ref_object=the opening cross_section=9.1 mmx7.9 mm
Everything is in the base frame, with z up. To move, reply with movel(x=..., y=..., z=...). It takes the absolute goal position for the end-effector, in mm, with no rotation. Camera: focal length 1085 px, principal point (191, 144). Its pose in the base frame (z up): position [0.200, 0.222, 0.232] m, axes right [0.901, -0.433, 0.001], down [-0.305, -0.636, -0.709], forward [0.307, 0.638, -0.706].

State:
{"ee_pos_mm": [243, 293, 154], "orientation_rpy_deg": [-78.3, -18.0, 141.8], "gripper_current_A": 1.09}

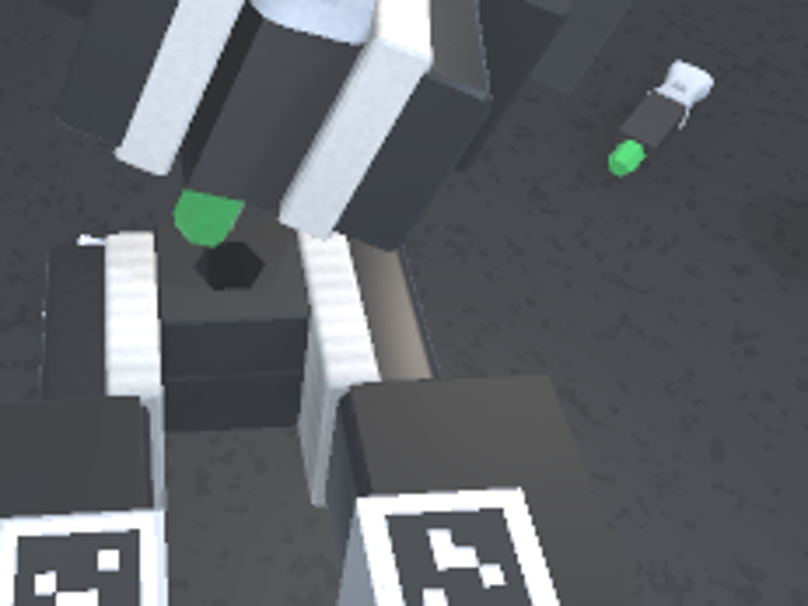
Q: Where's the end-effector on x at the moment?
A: 243 mm
